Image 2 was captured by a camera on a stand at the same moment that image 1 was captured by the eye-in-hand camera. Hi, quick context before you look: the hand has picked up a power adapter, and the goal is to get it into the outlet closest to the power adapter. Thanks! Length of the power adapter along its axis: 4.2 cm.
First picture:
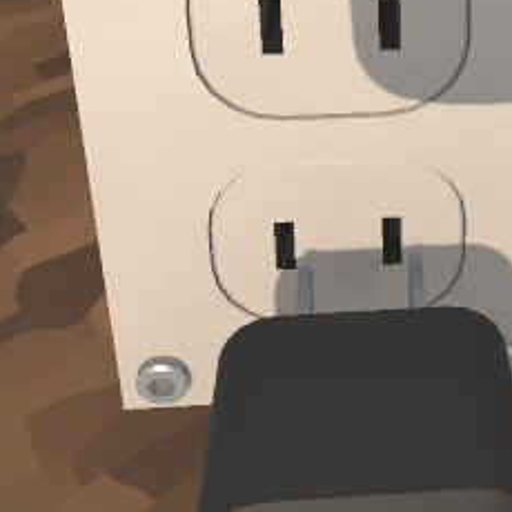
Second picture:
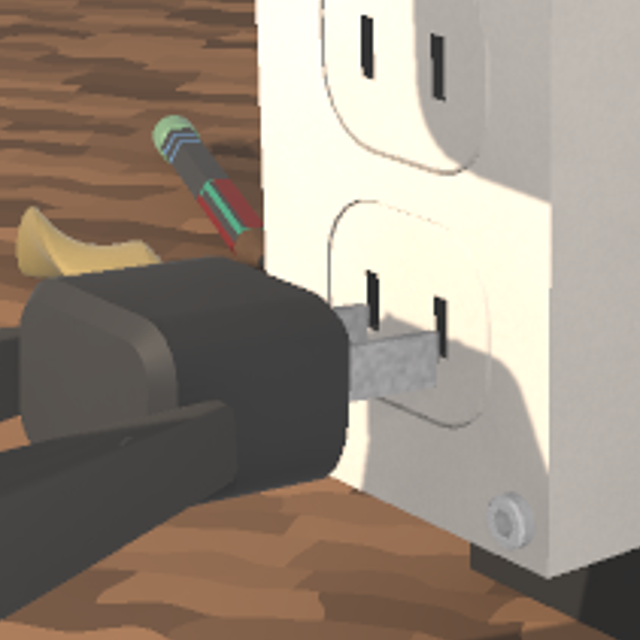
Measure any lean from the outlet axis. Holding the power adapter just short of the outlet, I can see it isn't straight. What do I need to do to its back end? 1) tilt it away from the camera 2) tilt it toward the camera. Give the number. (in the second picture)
1

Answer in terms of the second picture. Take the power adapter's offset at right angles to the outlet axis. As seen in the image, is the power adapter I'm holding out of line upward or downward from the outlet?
downward

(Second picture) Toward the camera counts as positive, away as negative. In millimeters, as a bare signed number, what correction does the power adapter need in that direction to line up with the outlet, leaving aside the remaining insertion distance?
-1.4

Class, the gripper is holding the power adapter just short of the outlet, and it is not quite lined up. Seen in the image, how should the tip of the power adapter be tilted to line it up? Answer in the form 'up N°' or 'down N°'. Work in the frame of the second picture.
up 4°

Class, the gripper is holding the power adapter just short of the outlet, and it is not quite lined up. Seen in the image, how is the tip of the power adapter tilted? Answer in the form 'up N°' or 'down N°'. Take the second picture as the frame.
down 4°

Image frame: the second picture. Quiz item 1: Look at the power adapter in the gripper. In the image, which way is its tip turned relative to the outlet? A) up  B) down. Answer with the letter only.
B
